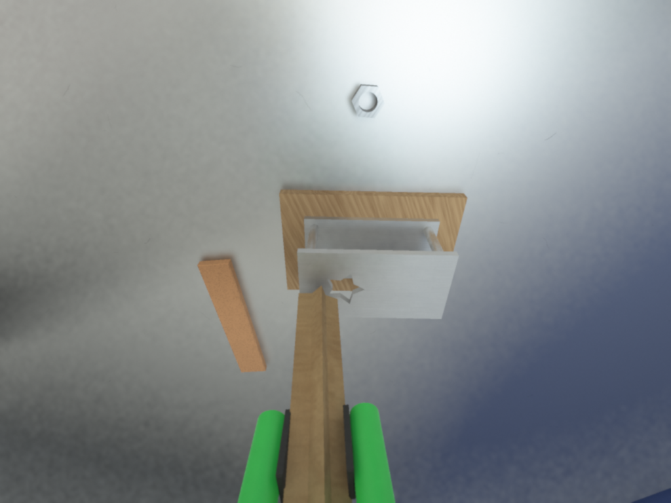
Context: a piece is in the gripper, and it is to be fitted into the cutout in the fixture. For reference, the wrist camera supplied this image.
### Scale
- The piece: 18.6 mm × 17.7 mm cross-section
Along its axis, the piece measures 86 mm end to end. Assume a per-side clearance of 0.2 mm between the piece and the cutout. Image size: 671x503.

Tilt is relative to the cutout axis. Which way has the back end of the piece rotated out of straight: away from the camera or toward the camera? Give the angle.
Away from the camera, 2°
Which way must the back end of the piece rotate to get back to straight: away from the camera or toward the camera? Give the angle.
Toward the camera, 2°
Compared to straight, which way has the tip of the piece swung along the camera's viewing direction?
Toward the camera
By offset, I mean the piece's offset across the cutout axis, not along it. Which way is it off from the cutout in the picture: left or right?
Left
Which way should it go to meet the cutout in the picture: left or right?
Right
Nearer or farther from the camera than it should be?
farther
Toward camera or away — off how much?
2 mm away from the camera.
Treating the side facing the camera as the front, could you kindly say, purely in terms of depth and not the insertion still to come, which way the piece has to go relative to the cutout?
Toward the front
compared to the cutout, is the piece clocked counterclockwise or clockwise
counterclockwise
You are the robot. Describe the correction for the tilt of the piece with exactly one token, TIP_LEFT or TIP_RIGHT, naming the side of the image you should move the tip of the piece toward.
TIP_RIGHT
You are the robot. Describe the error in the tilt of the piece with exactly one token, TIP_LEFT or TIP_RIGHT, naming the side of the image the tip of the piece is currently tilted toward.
TIP_LEFT
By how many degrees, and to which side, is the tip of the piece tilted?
3° to the left
